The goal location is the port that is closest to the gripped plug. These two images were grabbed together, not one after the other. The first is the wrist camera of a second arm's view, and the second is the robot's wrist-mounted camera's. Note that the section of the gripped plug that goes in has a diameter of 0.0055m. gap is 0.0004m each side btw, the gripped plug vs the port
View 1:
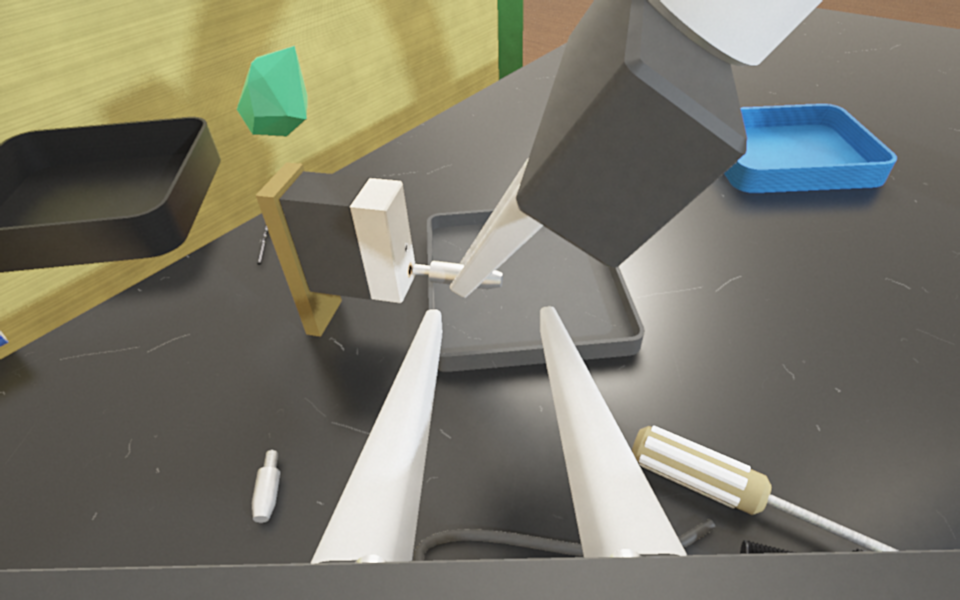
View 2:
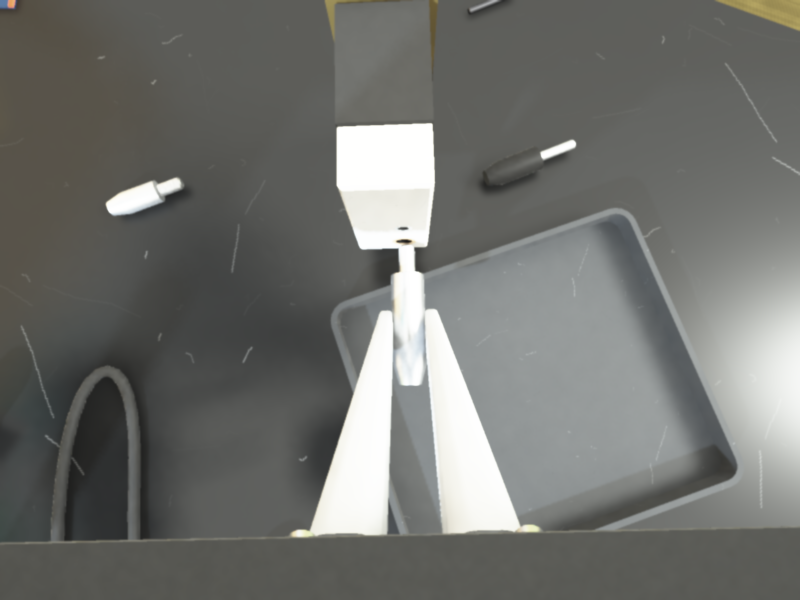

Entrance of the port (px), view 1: (409, 269)
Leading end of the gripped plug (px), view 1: (413, 269)
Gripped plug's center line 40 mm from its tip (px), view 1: (484, 278)
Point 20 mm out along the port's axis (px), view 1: (444, 274)
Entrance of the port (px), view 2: (403, 241)
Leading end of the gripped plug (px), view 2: (406, 245)
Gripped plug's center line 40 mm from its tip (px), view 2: (409, 357)
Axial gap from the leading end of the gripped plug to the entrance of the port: 1.7 mm
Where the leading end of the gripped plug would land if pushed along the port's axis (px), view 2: (406, 241)
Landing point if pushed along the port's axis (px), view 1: (410, 268)
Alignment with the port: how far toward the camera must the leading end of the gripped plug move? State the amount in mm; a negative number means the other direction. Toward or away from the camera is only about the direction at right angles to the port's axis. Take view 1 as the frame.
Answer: 0.6
